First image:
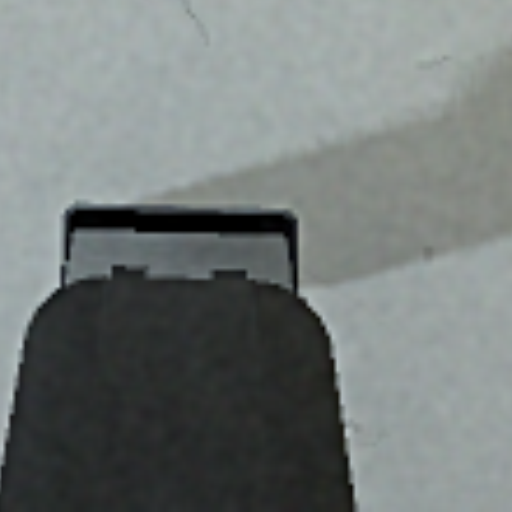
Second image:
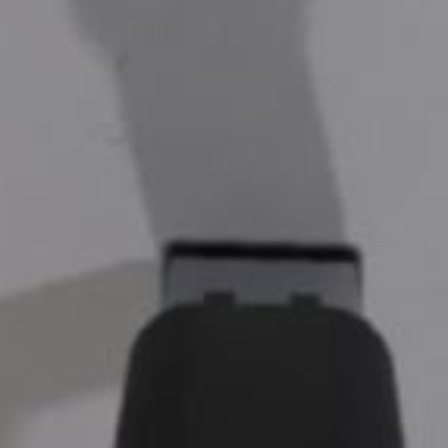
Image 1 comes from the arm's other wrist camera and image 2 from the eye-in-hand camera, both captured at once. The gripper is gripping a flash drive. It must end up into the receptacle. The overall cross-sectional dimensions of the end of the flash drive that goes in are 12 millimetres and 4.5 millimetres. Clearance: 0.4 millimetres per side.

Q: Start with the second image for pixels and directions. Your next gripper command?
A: It's lined up and straight, so guide it straight in.
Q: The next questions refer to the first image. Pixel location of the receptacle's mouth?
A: [179, 257]
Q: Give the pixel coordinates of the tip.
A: [179, 271]
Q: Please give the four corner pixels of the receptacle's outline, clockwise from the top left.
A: [68, 208], [293, 214], [291, 307], [66, 300]
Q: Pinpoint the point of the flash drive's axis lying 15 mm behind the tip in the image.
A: [176, 406]
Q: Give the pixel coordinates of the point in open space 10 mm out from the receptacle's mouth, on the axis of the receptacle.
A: [178, 341]
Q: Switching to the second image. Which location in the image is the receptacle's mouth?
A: [261, 285]
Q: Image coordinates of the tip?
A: [262, 293]
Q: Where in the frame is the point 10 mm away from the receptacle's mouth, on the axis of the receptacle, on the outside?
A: [260, 360]
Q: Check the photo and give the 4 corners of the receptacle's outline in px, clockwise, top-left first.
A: [166, 242], [359, 248], [358, 328], [164, 322]
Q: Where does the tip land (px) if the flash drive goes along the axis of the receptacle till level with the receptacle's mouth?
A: [262, 283]
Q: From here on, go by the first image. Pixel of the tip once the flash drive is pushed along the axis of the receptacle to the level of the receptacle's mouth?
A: [179, 259]
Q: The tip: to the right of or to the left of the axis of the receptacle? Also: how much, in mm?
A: 0.0 mm
